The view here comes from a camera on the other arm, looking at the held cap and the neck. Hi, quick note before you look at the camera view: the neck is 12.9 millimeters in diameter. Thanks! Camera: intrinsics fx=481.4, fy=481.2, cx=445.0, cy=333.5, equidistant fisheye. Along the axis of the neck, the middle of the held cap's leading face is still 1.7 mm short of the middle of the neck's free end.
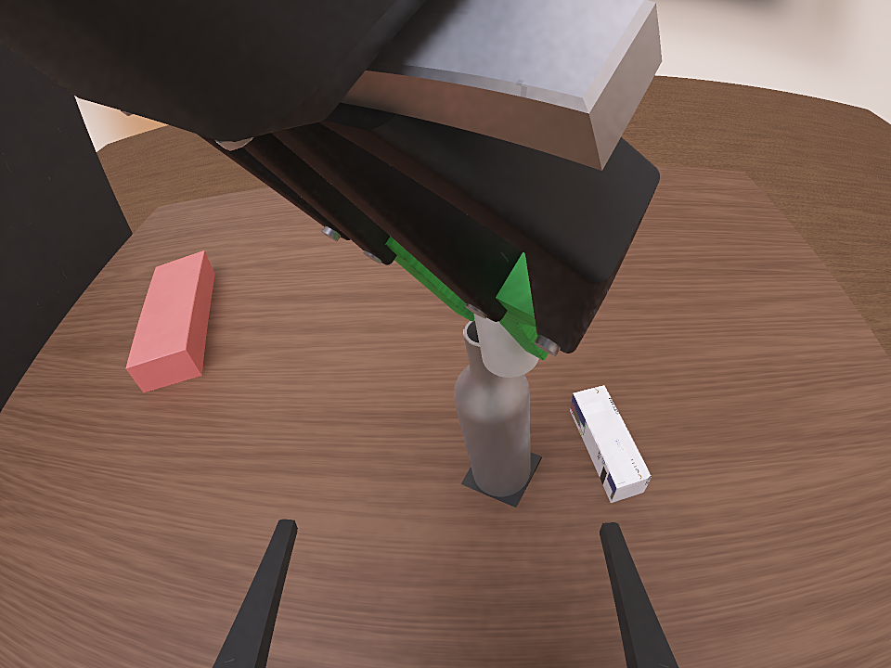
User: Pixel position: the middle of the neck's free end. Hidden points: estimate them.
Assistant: (482, 330)

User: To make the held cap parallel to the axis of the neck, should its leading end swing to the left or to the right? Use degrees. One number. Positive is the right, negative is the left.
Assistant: -1.4

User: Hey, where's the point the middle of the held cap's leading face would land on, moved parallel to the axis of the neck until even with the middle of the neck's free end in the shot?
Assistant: (511, 358)

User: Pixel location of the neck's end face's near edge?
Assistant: (484, 345)

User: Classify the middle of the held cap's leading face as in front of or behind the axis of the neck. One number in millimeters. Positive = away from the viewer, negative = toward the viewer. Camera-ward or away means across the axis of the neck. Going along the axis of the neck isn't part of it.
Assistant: -12

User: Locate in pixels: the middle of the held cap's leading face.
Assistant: (510, 354)

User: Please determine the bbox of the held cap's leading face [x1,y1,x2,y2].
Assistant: [482, 332, 539, 378]

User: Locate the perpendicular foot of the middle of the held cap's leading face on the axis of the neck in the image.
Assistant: (482, 327)
